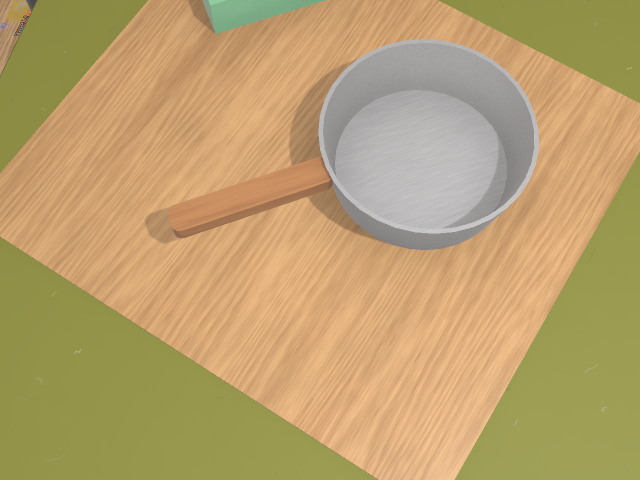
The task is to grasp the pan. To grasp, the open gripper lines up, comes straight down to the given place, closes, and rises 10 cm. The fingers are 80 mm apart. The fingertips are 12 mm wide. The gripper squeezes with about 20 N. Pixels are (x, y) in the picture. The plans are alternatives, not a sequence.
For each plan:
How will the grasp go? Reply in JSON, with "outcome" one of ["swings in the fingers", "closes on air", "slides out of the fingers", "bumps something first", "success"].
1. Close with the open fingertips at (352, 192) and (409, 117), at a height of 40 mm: {"outcome": "bumps something first"}
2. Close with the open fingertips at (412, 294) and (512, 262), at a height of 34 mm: {"outcome": "closes on air"}
